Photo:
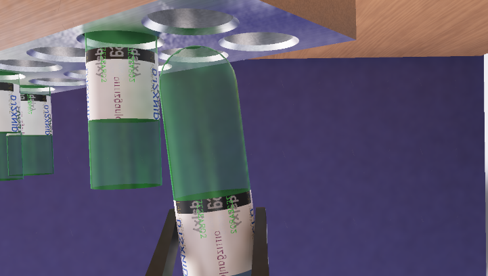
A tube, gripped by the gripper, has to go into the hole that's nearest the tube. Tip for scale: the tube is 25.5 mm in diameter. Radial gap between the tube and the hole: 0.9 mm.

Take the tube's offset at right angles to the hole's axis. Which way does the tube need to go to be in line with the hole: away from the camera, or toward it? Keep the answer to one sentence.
It needs to go toward the camera.
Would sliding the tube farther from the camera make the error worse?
Yes
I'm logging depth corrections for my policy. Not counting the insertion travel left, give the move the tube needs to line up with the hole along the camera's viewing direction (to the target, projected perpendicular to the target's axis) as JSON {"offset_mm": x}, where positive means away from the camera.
{"offset_mm": -2}
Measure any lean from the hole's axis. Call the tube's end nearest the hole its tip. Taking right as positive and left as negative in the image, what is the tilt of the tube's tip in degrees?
-5.6°
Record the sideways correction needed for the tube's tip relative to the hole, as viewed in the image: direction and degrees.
Right, 5.6°
